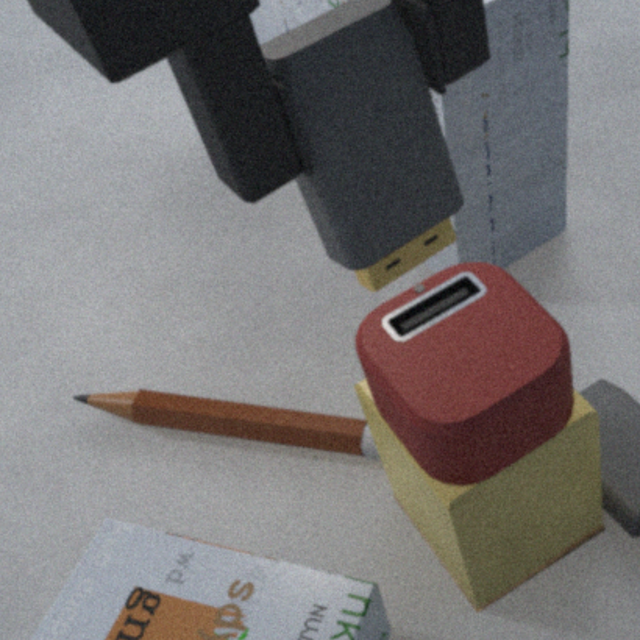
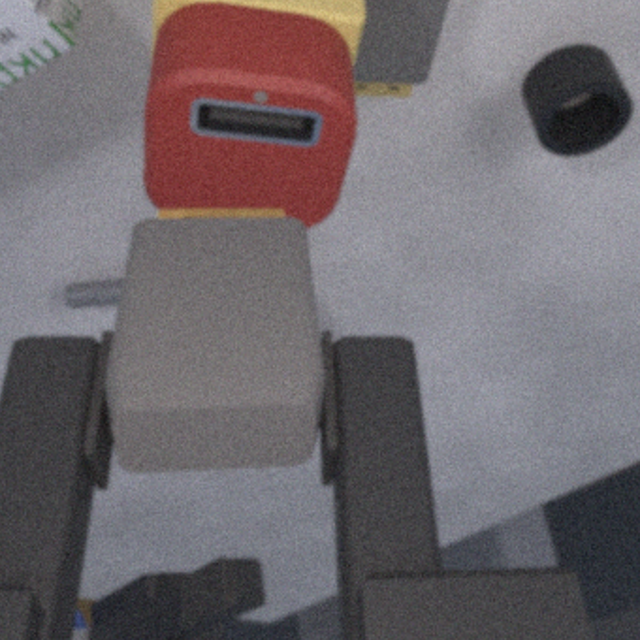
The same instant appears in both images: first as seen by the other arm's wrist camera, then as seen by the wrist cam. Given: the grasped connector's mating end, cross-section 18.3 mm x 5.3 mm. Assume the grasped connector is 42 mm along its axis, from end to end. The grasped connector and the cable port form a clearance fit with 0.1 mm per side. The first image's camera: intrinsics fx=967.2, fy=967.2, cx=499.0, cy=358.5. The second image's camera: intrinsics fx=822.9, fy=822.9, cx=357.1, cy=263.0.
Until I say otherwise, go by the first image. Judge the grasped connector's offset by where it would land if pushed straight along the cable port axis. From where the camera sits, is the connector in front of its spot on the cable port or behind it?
in front
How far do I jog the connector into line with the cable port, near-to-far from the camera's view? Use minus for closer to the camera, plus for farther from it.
+5.3 mm
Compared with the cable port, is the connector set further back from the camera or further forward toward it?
Further forward
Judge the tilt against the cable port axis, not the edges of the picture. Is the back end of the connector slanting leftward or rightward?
It slants leftward.
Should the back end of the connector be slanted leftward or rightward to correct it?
It should be slanted rightward.
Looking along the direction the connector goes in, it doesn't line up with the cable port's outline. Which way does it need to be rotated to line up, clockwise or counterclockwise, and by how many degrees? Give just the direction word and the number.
clockwise 7
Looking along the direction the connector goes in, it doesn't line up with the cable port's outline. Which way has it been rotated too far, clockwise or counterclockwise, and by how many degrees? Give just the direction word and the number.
counterclockwise 7
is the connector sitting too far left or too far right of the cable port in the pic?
too far left
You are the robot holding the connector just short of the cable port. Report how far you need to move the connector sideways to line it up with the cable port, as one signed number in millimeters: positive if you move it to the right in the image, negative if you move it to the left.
+2.6 mm
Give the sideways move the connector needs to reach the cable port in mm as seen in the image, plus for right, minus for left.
+2.6 mm
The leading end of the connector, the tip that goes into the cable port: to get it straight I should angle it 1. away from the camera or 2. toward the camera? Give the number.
1
